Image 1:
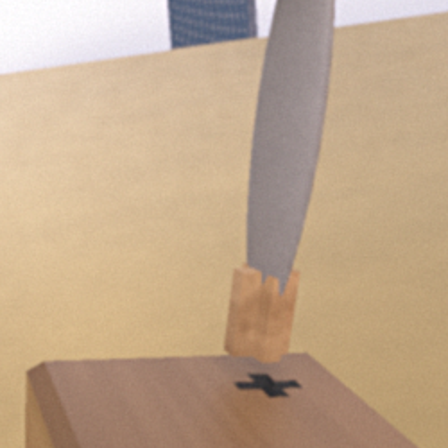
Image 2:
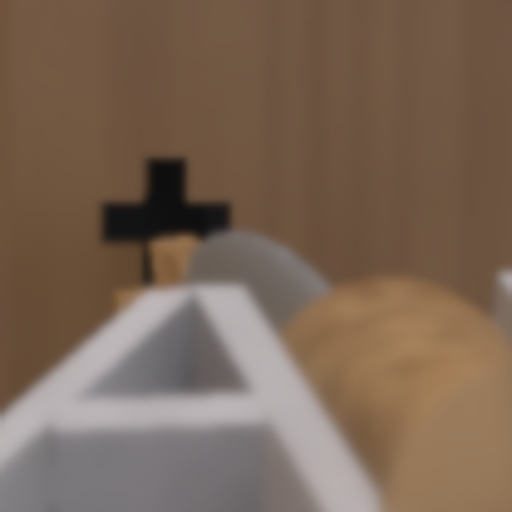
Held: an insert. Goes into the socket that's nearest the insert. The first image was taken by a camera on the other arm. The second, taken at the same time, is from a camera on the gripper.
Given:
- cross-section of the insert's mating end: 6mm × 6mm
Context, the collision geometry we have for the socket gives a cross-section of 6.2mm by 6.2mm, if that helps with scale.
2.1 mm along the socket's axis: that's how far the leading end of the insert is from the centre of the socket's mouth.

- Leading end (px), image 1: (255, 352)
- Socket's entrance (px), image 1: (267, 385)
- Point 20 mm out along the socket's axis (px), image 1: (290, 173)
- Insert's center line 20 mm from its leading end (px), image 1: (284, 144)
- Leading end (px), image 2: (177, 301)
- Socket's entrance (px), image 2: (165, 223)
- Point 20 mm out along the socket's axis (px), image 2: (273, 270)
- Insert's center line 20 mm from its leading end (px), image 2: (270, 364)
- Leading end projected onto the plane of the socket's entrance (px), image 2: (168, 296)
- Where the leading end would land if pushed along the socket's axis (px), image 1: (253, 372)
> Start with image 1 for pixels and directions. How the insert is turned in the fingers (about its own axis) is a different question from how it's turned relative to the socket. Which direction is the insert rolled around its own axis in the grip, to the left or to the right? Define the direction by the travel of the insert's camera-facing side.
Right
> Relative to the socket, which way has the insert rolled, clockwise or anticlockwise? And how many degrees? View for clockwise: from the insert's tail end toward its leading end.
9 degrees anticlockwise
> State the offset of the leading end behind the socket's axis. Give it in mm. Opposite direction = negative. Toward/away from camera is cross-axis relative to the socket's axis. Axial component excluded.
3.2
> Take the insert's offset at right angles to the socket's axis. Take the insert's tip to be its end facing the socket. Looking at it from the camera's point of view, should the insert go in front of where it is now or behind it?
front
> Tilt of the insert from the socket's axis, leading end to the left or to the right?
Left
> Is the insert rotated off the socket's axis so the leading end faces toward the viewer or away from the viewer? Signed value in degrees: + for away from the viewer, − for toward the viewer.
-1
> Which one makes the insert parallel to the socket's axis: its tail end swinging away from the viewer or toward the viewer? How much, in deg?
1 degree toward
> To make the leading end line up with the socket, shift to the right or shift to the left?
Right
